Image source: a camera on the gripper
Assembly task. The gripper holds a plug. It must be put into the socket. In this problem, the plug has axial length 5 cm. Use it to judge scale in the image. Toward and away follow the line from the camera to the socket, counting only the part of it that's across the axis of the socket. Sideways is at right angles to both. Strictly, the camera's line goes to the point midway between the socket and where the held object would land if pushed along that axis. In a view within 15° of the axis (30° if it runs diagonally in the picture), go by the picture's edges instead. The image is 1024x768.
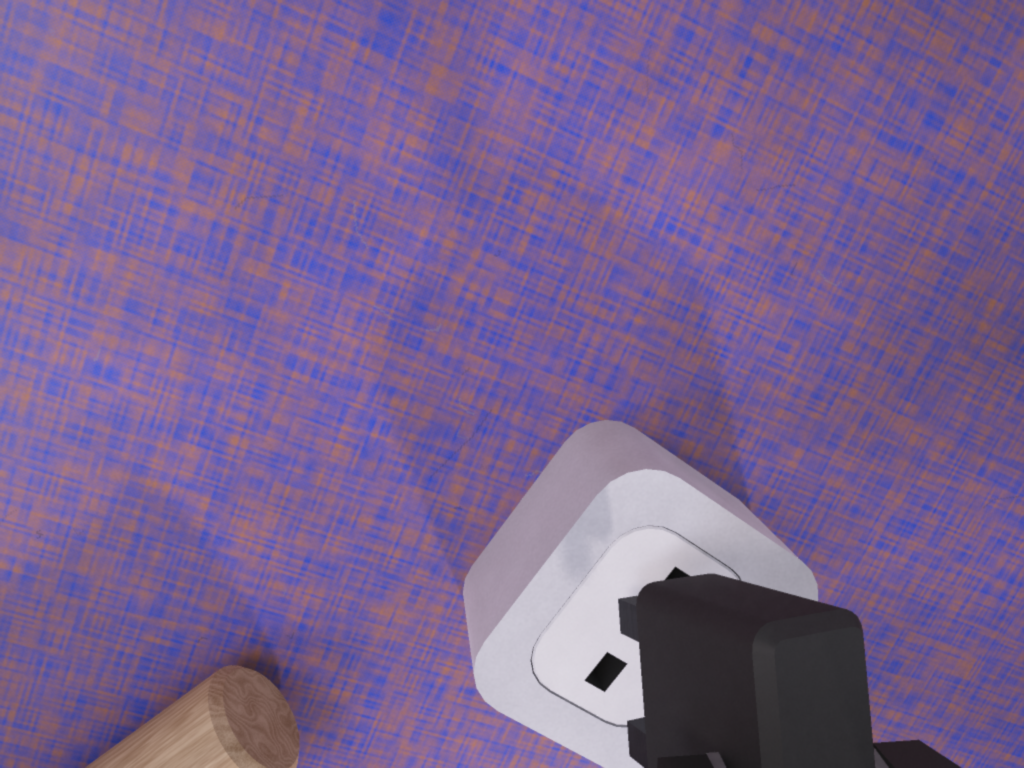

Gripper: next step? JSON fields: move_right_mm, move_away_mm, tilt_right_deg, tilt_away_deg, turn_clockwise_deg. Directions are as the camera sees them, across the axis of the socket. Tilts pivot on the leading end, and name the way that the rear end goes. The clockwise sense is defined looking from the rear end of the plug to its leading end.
{"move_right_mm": 4.9, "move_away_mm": 0.0, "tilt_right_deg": -19, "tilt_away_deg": 12, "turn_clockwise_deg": 35}

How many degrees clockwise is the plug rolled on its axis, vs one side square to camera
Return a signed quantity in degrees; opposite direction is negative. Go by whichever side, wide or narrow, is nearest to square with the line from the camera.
-35

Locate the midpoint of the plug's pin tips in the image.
(631, 674)

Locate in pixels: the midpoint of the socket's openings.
(639, 630)

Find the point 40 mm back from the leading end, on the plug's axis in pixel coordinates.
(775, 758)

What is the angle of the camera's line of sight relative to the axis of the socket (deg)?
37°

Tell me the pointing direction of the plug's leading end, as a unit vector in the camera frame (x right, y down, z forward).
[-0.33, 0.07, 0.94]

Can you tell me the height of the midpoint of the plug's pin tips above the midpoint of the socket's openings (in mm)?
10.5 mm

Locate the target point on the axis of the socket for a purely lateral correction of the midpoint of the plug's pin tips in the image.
(655, 662)

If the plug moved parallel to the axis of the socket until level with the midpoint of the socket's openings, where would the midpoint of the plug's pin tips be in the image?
(617, 641)

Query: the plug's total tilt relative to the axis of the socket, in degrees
23°
